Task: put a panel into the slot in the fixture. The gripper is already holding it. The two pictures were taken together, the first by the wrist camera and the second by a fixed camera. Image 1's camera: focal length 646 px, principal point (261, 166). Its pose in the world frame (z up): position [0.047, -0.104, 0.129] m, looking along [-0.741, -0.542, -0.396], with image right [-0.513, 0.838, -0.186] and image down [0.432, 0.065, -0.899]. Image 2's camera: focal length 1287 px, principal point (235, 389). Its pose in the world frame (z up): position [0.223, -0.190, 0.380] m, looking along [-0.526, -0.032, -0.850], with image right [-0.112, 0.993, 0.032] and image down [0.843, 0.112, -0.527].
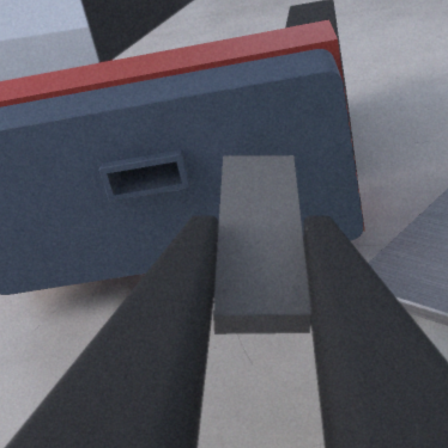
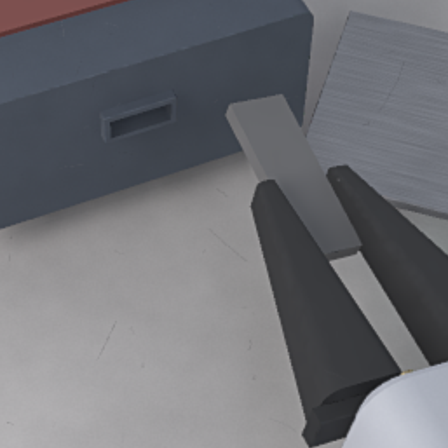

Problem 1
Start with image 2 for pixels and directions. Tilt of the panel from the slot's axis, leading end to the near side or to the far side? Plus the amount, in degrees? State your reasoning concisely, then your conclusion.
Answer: Leading end at (253, 104)
50 mm back along its center line: (314, 221)
If it were straight, that would be at (318, 207)
The difference has a component of 11.9 px to the far side
At about 1.65 px/mm, that's 11.9 / 1.65 = 7.2 mm
Its rear end leans asin(7.2 / 50) = 8° that way, so its leading end points to the near side
Final answer: 8 degrees to the near side
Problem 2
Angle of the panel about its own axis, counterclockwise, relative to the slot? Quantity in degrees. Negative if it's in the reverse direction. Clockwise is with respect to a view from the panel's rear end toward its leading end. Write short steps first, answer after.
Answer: Across its leading end, its midline runs from (227, 109) to (279, 99)
Matched to the slot, that would run from (226, 112) to (281, 95)
So it's rolled about 11° clockwise
Final answer: -11
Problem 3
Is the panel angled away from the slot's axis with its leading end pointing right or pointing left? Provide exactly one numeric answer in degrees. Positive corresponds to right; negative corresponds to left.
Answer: +4
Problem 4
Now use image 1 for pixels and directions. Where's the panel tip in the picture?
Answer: (258, 163)
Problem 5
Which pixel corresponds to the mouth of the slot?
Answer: (144, 178)
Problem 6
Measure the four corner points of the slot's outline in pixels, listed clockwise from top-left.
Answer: (106, 173), (176, 161), (182, 183), (113, 195)
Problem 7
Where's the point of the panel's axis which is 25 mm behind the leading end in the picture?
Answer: (259, 214)
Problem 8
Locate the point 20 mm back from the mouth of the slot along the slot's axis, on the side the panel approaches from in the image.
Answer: (132, 207)
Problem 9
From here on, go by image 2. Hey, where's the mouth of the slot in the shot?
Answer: (141, 120)
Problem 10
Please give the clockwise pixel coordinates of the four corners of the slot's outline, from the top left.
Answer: (109, 122), (171, 103), (172, 119), (111, 138)
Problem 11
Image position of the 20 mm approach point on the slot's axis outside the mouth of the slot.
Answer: (164, 161)
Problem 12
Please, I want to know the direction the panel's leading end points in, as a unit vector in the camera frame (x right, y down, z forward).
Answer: [-0.40, -0.85, 0.33]
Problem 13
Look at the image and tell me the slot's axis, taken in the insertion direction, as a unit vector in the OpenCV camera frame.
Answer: [-0.42, -0.78, 0.47]
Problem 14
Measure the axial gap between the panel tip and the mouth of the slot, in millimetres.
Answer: 10.5
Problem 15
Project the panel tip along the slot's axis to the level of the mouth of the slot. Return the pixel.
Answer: (241, 83)
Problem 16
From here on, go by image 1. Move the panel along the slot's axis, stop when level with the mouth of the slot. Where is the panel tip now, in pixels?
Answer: (258, 150)
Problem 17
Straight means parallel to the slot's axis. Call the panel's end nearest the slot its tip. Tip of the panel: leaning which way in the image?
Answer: Left
